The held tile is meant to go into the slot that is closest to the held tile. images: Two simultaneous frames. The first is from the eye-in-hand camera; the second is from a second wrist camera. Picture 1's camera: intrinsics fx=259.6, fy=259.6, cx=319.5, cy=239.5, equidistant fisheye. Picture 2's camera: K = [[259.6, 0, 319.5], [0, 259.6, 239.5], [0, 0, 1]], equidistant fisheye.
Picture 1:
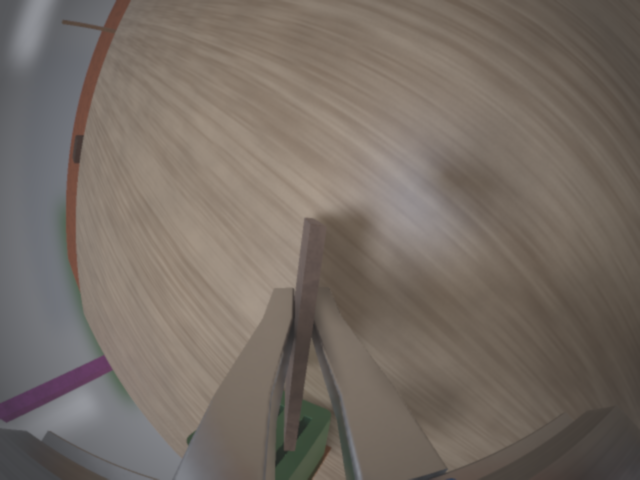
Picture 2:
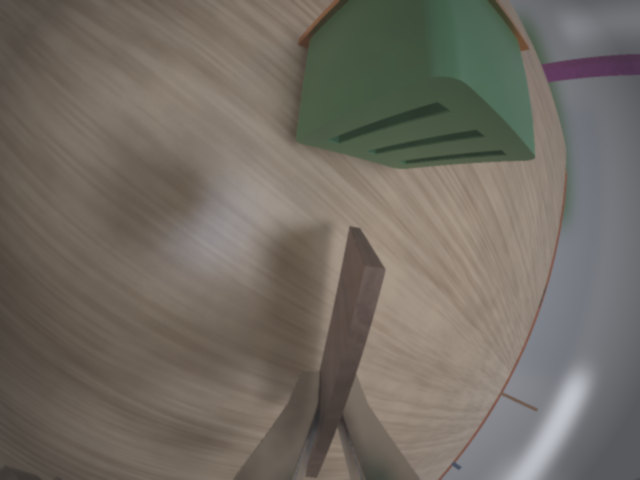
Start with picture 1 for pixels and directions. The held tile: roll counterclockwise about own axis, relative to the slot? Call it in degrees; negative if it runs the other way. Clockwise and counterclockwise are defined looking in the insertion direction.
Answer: +30

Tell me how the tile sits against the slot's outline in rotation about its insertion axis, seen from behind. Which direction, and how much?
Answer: Counterclockwise, 30 degrees

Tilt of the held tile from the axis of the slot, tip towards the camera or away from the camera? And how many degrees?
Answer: 7° towards

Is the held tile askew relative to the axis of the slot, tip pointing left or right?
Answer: Left

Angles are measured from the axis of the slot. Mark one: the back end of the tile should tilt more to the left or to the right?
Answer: left
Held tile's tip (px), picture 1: (289, 411)
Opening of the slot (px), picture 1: (287, 445)
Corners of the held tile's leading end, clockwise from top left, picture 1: (285, 380), (293, 381), (294, 451), (283, 450)
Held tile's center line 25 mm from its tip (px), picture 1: (293, 372)
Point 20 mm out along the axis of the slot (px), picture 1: (286, 427)
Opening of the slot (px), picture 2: (375, 127)
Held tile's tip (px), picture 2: (362, 240)
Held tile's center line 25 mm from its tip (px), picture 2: (345, 314)
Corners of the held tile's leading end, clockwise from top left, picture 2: (349, 225), (360, 227), (386, 268), (365, 265)
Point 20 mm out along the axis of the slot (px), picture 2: (371, 189)
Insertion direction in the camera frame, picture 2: [0.10, -0.99, -0.09]
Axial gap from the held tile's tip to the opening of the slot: 35.4 mm
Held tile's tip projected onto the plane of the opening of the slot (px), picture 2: (372, 126)
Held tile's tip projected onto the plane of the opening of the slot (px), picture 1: (289, 445)
